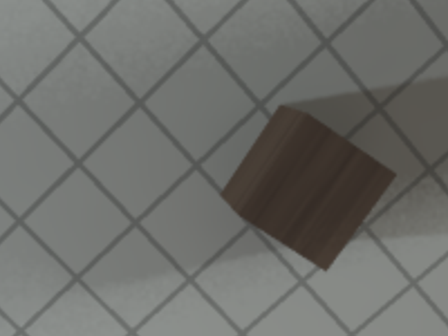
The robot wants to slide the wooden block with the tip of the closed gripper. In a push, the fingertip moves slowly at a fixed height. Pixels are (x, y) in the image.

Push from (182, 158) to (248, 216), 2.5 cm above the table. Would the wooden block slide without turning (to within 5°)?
No
